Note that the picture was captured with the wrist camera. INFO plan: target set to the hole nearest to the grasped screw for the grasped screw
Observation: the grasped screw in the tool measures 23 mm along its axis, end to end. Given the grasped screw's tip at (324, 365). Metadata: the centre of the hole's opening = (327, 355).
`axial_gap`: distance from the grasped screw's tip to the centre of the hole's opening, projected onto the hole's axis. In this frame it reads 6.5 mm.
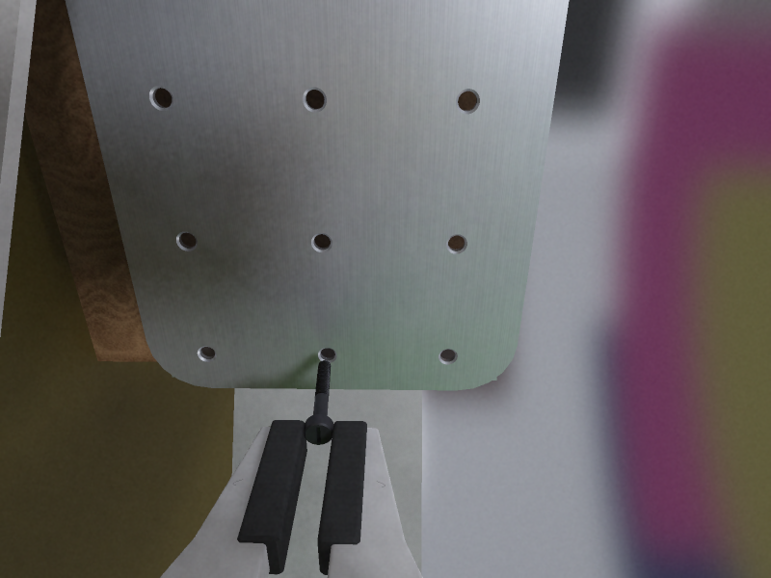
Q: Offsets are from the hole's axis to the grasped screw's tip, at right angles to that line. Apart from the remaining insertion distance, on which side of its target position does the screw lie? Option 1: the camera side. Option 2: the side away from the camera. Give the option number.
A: 1
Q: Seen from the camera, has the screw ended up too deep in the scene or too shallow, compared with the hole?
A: Too shallow
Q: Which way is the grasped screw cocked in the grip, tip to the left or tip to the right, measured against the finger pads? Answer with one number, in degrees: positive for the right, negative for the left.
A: -4
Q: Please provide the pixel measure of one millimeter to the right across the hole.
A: 4.1
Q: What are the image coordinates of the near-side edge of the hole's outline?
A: (328, 349)
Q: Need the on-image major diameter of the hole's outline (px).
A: 15
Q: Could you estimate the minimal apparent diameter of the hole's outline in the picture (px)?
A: 12
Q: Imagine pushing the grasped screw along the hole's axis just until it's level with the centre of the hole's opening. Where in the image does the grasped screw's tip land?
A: (327, 349)
